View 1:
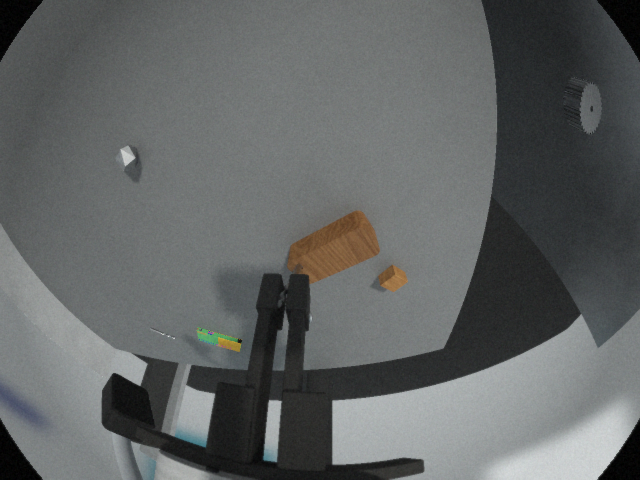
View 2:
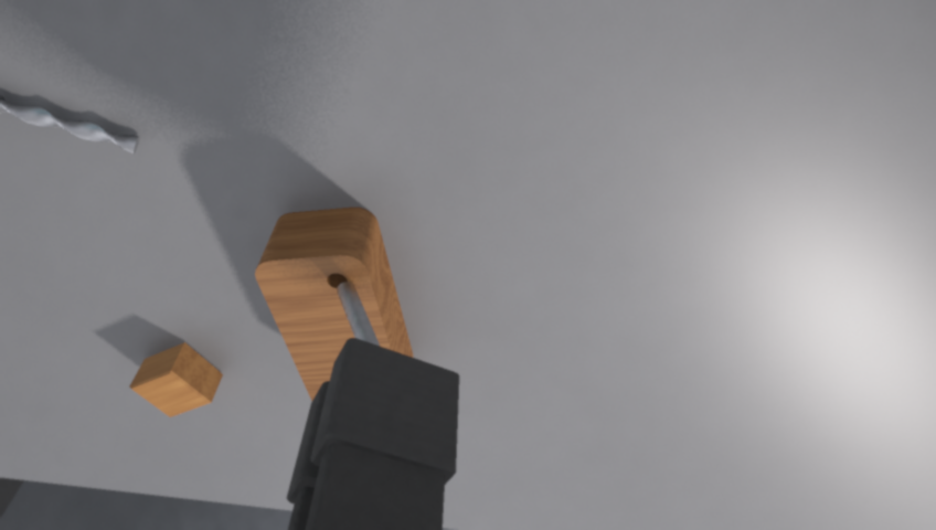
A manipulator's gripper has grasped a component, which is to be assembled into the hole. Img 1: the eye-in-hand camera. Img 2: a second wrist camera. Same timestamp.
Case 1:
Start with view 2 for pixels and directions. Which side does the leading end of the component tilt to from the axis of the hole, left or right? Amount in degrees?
Left, 27°
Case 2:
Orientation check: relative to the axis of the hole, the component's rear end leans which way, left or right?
Right
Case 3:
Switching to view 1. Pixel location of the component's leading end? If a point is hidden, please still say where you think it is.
(299, 266)
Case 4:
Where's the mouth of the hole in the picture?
(299, 267)
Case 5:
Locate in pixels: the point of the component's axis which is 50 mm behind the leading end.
(281, 300)
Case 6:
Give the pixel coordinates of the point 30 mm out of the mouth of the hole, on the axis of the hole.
(296, 301)
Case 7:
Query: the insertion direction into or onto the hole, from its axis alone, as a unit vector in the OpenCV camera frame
[0.01, -0.64, 0.77]
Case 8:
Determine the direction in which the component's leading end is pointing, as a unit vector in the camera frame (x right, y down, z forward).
[0.10, -0.24, 0.97]
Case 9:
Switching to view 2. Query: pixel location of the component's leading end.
(344, 287)
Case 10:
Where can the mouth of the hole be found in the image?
(337, 281)
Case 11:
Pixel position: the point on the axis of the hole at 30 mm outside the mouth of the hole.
(311, 377)
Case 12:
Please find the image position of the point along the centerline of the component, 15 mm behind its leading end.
(363, 332)
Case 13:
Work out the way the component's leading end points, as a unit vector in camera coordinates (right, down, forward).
[-0.42, -0.68, 0.61]
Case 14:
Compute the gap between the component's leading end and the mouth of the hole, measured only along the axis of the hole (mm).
1.0 mm
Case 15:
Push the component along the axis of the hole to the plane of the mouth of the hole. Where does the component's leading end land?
(345, 284)
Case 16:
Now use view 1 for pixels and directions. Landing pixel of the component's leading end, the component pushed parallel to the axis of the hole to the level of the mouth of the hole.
(299, 265)
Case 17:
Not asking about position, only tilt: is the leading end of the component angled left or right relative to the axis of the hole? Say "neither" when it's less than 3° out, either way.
Right
